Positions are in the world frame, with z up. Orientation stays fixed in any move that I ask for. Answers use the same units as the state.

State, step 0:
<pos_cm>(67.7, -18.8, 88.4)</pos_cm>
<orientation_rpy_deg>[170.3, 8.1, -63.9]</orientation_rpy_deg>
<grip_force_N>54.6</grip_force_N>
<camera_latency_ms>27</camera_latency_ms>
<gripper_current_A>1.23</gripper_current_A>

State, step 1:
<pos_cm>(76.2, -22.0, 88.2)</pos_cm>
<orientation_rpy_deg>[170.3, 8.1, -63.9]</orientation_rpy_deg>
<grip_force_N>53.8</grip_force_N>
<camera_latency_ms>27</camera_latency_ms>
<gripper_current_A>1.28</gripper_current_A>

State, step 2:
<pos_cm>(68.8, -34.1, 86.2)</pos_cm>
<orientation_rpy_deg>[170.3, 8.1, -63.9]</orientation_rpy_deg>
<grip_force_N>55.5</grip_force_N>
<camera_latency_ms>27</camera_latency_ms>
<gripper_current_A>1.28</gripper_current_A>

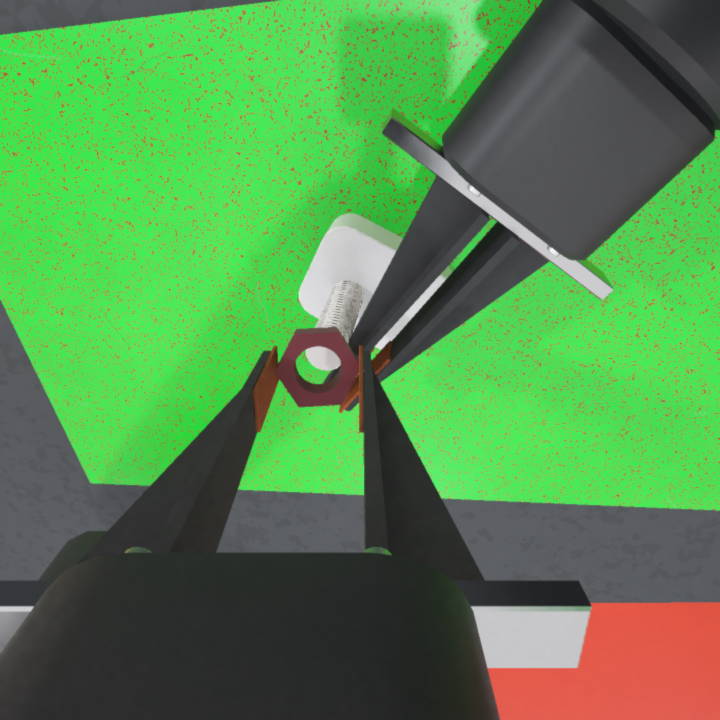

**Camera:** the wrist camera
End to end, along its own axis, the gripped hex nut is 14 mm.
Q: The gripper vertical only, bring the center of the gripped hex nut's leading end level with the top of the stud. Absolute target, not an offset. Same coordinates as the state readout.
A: (68.8, -34.1, 84.8)

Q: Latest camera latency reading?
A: 27 ms

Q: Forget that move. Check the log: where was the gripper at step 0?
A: (67.7, -18.8, 88.4)
